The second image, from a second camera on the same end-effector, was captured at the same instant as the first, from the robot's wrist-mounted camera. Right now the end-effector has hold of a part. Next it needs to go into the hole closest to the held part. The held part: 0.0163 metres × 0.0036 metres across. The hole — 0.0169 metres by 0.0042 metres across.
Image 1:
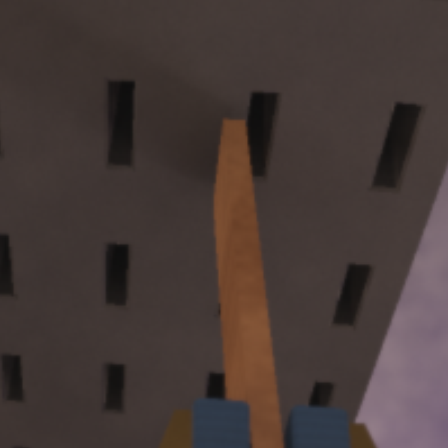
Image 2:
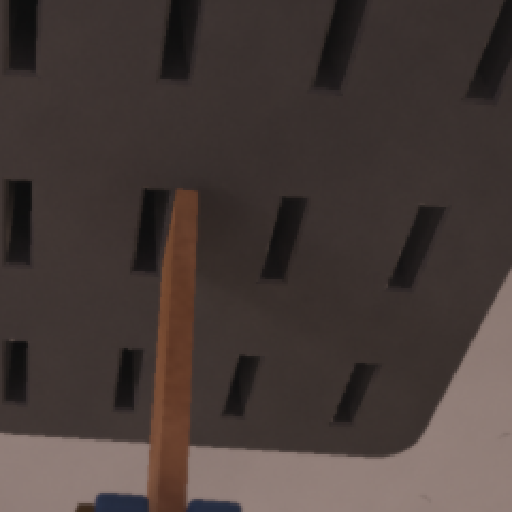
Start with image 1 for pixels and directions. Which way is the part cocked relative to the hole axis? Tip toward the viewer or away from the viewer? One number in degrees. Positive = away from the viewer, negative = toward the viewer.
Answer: 5
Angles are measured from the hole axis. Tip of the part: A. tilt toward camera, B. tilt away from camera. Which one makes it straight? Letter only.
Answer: A
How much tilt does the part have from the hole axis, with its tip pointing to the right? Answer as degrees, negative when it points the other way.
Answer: -4
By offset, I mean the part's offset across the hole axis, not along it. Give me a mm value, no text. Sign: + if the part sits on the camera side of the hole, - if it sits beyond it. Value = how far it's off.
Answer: -3
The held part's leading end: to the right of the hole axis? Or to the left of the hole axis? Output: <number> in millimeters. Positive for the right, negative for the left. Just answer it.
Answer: -5
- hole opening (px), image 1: (257, 138)
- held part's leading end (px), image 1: (228, 162)
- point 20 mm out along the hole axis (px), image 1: (256, 220)
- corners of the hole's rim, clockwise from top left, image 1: (251, 93), (278, 95), (263, 179), (239, 177)
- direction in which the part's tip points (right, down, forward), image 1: [0.01, -0.72, 0.69]
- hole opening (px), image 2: (151, 233)
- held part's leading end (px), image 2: (180, 228)
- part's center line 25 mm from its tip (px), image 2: (173, 338)
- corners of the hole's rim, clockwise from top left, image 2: (144, 190), (170, 191), (156, 274), (133, 272)
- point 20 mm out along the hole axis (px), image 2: (153, 309)
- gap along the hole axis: 3 mm
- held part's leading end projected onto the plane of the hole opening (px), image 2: (179, 219)
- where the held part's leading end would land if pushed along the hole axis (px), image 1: (229, 152)
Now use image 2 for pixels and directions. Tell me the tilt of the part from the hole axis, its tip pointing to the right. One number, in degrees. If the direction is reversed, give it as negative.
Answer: 5
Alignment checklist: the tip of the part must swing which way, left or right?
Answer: left
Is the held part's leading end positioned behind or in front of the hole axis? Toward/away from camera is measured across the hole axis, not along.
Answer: in front
